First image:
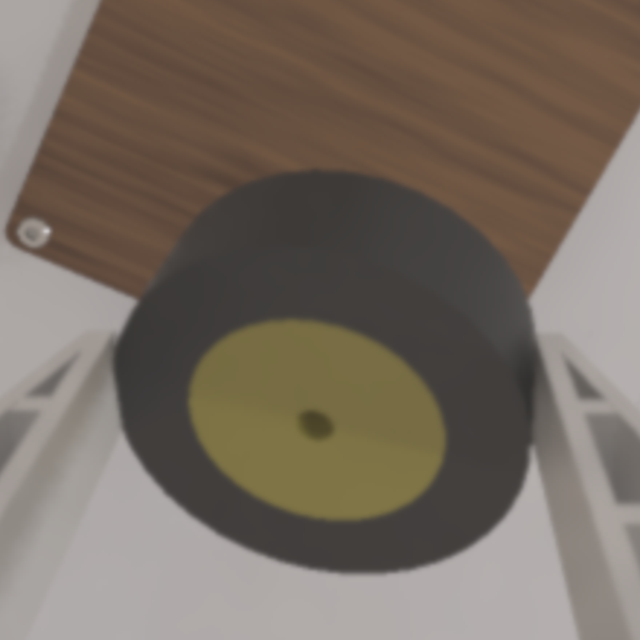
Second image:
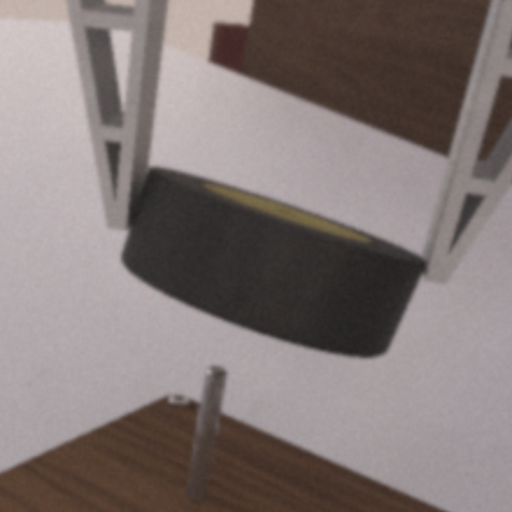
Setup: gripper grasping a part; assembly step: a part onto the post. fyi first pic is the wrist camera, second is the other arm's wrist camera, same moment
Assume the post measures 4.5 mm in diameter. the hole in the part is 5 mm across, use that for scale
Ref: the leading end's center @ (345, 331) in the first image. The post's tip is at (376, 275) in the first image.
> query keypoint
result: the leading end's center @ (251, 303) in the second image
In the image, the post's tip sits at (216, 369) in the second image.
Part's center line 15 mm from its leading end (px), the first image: (321, 406)
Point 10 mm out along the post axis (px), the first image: (376, 306)
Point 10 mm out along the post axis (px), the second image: (224, 323)
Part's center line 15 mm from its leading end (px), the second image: (279, 229)
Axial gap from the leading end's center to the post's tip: 14.4 mm
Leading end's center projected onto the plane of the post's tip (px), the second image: (239, 370)
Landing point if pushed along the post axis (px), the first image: (349, 285)
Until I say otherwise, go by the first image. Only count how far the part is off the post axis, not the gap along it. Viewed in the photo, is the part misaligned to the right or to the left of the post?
Left
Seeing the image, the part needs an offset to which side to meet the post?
The right
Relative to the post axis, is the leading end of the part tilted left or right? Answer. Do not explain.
Right
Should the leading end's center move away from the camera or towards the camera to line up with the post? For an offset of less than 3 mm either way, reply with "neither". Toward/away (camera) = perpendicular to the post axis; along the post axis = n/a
neither
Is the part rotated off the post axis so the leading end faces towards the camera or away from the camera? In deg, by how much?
Towards, 11.0°
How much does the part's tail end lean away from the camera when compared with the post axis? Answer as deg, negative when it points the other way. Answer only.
+11.0
